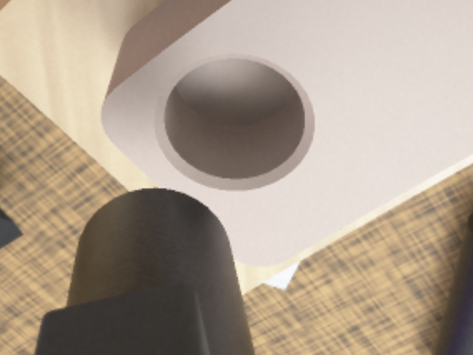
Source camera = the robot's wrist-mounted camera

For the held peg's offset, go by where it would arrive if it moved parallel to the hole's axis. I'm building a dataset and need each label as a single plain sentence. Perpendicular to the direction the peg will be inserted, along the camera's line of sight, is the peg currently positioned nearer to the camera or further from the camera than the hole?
It is positioned further from the camera.
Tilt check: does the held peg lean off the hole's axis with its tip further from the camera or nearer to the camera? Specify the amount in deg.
Further, 16 deg
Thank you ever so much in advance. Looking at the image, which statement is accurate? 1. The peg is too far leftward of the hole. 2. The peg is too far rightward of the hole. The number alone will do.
1
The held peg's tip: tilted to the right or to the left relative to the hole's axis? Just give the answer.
Left
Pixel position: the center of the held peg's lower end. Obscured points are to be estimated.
[153, 257]
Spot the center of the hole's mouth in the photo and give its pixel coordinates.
[234, 125]
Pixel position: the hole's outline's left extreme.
[163, 118]
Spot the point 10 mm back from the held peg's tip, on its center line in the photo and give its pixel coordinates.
[154, 279]
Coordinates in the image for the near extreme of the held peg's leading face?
[157, 194]
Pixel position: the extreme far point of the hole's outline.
[227, 183]
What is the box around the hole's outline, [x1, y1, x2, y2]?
[163, 62, 305, 183]
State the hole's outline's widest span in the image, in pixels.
142 px
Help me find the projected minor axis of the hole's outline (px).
121 px
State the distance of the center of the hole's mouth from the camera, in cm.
19.0 cm
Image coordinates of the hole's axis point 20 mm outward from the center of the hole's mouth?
[232, 174]
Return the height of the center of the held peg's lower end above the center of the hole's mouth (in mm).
36.9 mm
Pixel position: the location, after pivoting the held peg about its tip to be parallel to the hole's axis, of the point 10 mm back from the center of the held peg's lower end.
[149, 291]
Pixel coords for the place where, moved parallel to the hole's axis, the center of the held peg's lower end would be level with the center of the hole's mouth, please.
[168, 156]
